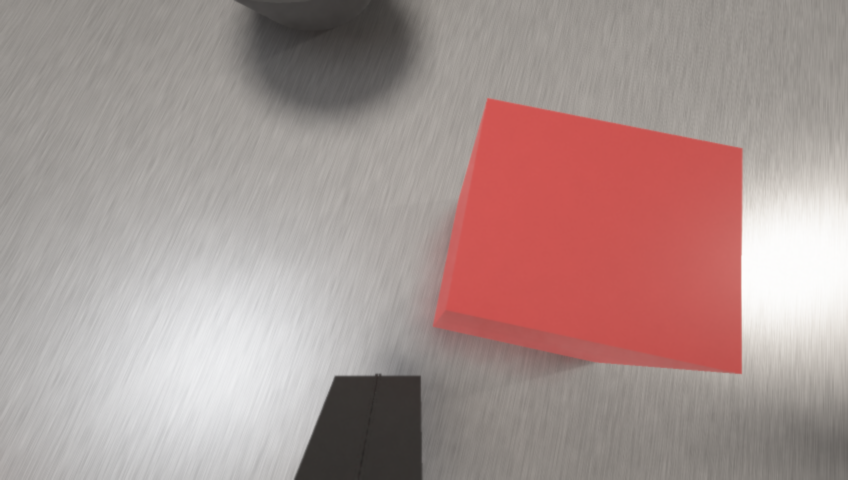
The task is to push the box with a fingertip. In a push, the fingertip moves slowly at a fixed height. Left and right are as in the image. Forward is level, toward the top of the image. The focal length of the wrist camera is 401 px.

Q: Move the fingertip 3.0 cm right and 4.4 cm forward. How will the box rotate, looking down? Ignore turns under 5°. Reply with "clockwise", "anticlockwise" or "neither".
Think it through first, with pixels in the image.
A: The push goes from (378, 413) to (481, 257).
In the image, it goes mostly up.
The center of mass is at (553, 257). Projected to the push's height, it's at (565, 249).
The push's line passes left of the center of mass.
Pushing up, left of the center of mass, turns it clockwise.
Answer: clockwise
